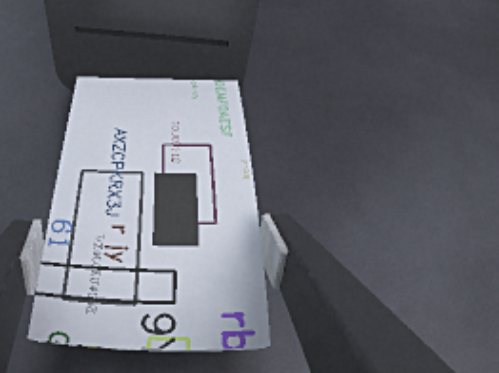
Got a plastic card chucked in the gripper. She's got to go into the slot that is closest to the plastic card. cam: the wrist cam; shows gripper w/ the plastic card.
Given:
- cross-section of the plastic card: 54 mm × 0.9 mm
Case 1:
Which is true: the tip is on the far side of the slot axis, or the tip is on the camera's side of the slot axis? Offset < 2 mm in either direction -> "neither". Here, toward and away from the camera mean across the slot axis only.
far side
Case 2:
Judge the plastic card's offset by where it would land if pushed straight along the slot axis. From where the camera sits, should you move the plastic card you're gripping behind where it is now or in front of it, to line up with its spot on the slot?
In front
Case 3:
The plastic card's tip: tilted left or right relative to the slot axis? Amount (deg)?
left, 7 degrees
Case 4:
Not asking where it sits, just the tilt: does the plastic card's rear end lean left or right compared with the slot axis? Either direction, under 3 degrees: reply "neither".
right
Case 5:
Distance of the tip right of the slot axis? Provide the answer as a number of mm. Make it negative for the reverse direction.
5
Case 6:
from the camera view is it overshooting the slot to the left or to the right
to the right
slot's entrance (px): (150, 36)
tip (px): (157, 79)
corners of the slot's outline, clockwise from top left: (74, 26), (229, 40), (228, 47), (75, 32)
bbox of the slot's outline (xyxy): [74, 26, 229, 47]
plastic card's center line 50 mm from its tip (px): (154, 213)
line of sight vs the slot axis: 38 degrees
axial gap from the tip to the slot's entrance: 17 mm
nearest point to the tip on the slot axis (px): (143, 66)
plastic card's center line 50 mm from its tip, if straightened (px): (132, 210)
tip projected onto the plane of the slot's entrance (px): (163, 48)
